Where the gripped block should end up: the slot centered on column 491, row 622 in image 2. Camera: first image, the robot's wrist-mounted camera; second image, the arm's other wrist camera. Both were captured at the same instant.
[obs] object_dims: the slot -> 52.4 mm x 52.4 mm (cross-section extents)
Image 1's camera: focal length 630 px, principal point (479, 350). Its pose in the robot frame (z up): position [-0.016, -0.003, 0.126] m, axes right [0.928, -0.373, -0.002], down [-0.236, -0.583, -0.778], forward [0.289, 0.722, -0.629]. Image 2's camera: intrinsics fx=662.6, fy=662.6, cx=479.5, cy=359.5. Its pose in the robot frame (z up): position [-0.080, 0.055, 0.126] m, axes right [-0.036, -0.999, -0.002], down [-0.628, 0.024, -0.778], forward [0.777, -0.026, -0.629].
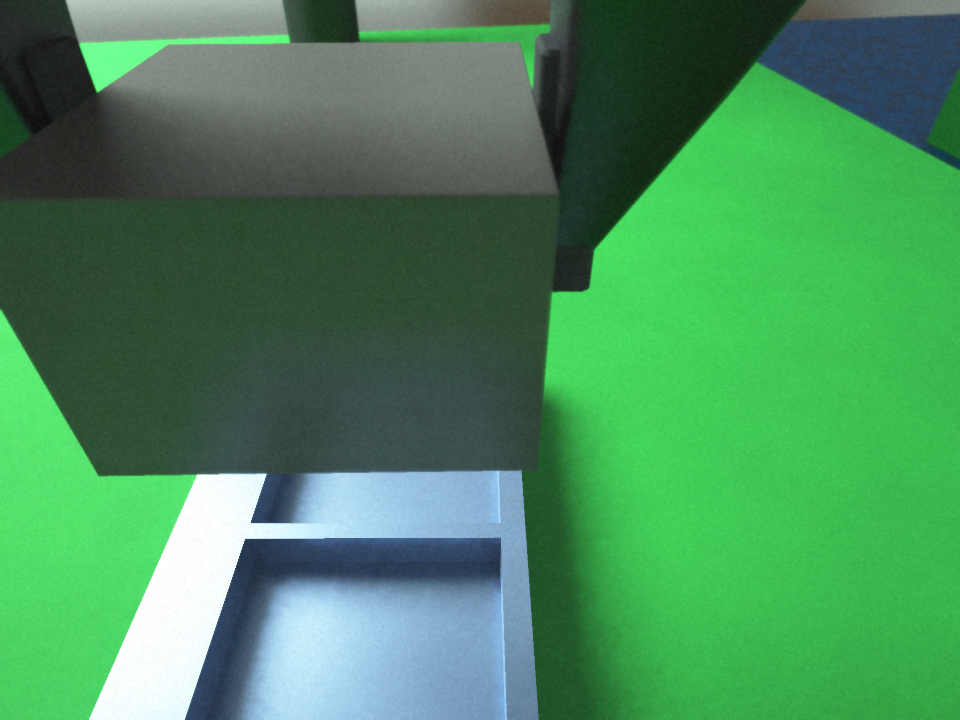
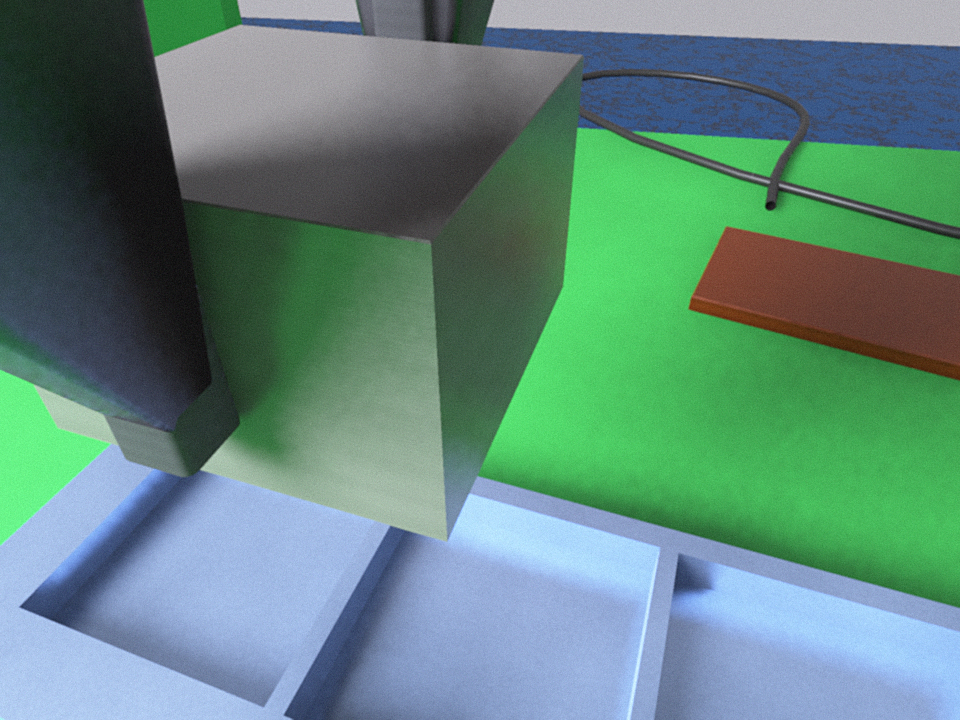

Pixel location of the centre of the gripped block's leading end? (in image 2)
(343, 349)
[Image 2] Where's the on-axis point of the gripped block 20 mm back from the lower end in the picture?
(322, 219)
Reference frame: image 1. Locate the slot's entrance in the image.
(353, 668)
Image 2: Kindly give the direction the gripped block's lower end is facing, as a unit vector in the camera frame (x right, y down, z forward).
[0.00, 0.78, 0.63]
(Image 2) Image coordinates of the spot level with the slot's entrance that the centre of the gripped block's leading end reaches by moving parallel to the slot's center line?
(380, 570)
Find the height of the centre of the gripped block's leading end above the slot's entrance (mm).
53.8
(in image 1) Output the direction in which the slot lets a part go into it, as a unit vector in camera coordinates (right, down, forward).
[0.00, 0.78, 0.63]
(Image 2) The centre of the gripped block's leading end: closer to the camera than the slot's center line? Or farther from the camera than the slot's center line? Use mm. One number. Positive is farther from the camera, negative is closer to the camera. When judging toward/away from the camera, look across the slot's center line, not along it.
13.2
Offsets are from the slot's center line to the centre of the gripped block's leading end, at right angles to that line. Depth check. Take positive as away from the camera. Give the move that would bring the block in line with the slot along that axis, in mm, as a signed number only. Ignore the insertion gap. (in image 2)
-13.2
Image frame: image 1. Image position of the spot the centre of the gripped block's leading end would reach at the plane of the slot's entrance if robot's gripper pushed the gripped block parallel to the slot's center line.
(385, 550)
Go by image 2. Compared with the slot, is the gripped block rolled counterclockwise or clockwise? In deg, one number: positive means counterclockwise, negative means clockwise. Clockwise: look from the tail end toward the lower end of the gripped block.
0.8
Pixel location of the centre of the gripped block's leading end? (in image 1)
(350, 339)
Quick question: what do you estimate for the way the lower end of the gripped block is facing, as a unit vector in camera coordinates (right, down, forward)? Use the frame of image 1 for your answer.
[0.00, 0.78, 0.63]
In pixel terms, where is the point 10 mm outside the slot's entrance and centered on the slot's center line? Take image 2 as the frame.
(491, 591)
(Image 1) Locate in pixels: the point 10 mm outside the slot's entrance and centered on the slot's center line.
(345, 640)
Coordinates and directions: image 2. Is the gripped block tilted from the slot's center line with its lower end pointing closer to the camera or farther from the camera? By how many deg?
0.0°
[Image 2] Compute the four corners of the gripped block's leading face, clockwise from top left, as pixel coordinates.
(58, 429), (284, 237), (563, 287), (447, 543)
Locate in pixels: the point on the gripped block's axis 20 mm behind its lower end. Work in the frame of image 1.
(329, 216)
